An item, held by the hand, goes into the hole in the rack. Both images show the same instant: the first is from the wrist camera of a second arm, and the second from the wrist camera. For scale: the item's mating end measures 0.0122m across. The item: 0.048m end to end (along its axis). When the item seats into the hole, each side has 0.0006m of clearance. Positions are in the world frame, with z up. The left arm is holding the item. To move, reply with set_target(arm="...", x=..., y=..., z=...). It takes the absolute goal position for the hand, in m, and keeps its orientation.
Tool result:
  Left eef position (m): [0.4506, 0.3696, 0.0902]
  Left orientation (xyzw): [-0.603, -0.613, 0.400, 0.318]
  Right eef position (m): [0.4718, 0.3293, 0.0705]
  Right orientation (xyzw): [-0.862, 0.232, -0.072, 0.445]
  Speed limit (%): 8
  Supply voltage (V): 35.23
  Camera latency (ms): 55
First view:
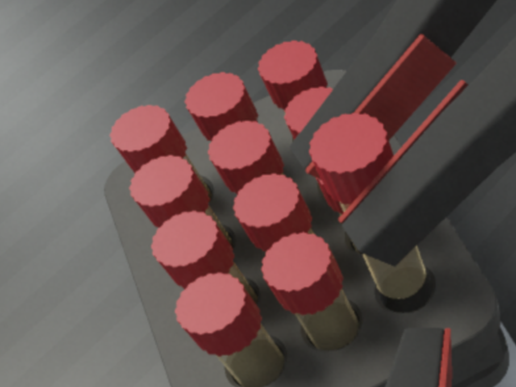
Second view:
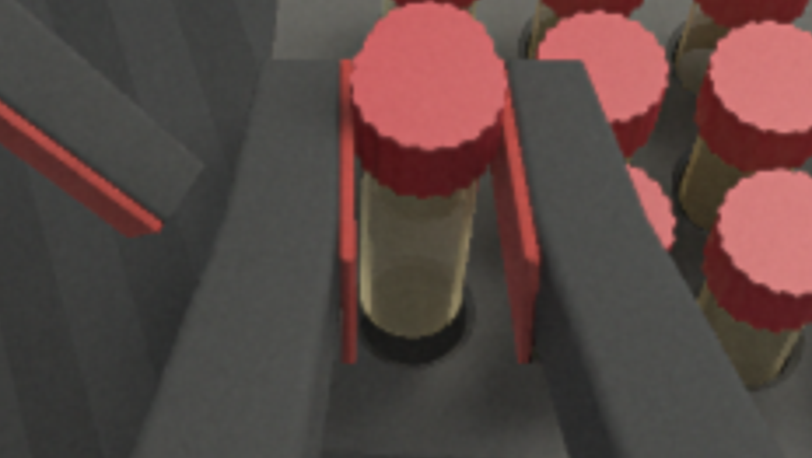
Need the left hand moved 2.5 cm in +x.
set_target(arm="left", x=0.4756, y=0.3696, z=0.0902)

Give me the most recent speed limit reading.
8%
